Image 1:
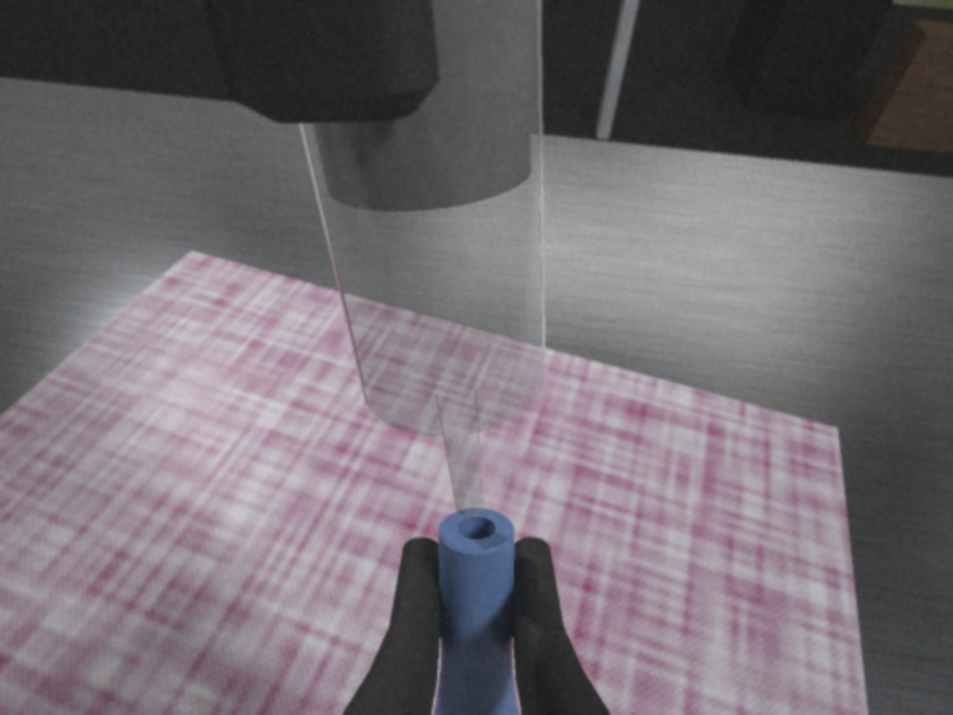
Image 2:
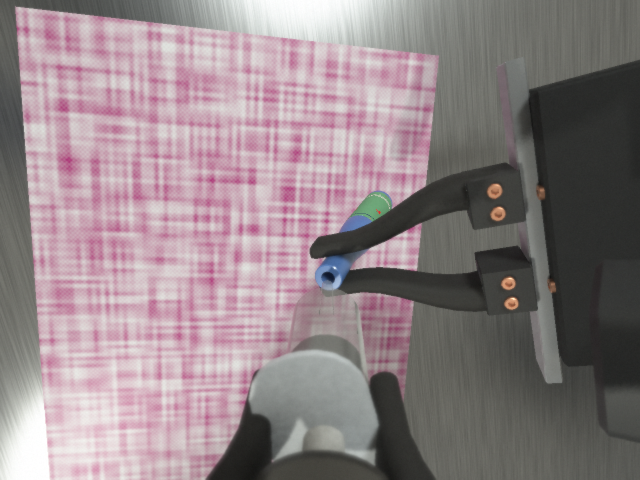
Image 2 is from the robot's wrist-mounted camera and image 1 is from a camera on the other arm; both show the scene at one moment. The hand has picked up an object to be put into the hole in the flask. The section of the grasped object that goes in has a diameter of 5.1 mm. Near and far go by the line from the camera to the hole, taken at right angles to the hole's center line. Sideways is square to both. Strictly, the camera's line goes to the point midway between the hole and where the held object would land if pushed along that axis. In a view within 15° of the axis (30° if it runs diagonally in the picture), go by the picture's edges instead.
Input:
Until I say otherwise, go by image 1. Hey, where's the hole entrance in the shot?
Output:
[476, 527]
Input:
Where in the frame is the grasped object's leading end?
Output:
[469, 505]
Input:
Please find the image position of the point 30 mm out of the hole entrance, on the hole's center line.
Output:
[476, 331]
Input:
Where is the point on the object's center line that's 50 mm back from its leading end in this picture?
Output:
[426, 146]
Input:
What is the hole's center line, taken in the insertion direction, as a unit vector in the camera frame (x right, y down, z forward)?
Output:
[0.00, 0.95, 0.32]
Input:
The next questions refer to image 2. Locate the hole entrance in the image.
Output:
[328, 278]
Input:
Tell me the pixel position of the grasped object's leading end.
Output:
[327, 284]
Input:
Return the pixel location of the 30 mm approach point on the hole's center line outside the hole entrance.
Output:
[301, 317]
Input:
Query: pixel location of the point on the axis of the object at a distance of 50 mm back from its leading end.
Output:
[325, 372]
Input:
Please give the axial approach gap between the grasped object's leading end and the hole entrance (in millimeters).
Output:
4.3 mm
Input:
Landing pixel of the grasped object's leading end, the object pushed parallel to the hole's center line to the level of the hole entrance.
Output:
[330, 280]
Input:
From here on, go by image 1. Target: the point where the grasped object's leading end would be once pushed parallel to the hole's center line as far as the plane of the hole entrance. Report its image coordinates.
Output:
[469, 530]
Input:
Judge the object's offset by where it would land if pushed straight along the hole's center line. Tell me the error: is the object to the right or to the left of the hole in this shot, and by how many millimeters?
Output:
To the left, 1.0 millimeters
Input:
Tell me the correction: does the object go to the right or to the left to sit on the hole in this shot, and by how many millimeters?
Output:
To the right, 1.0 millimeters
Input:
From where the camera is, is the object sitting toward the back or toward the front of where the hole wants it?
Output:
front
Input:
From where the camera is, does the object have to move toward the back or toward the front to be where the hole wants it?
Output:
back
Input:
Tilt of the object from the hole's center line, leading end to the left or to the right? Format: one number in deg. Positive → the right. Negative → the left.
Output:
+4
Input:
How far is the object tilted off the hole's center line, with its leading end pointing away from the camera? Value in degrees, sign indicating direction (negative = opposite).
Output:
+16
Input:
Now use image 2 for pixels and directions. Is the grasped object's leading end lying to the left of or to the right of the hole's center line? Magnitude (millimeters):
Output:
right, 1.2 mm
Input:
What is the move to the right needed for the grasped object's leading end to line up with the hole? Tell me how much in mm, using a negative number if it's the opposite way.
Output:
-1.2
